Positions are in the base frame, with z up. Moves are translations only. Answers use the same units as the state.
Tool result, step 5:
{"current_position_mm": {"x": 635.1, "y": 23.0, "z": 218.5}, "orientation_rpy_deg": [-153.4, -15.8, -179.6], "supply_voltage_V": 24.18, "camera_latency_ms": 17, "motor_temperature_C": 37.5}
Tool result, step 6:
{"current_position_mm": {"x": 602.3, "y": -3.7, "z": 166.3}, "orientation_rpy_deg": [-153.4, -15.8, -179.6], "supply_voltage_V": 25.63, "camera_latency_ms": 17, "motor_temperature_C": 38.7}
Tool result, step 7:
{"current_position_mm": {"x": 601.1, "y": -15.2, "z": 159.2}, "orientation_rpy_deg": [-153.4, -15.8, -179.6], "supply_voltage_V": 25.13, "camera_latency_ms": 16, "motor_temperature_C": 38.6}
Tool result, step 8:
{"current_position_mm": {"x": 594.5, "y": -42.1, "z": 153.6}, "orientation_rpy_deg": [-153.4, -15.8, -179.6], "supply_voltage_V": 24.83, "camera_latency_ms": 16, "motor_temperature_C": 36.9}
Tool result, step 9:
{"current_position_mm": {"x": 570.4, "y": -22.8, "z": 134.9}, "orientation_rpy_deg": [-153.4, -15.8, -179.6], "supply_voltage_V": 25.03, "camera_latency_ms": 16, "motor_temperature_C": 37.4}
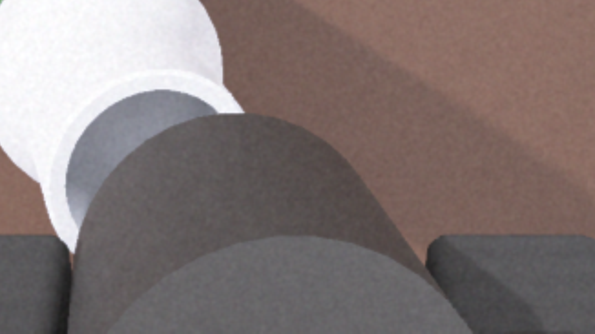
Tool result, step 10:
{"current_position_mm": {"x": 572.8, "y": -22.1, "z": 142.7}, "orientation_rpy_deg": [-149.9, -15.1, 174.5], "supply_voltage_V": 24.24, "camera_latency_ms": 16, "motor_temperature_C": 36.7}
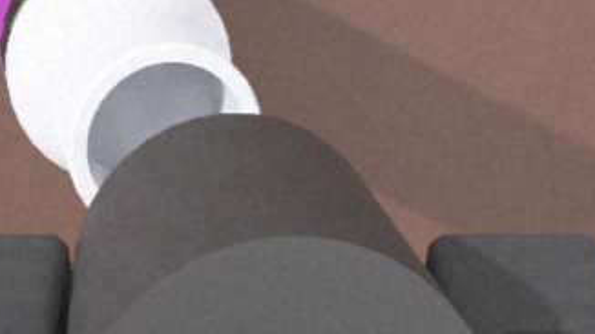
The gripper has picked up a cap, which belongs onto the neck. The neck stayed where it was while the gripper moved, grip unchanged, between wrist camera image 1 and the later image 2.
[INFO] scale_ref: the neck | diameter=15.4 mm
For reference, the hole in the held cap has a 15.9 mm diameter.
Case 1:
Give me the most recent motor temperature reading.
36.7 C

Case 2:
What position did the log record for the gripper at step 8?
{"x": 594.5, "y": -42.1, "z": 153.6}
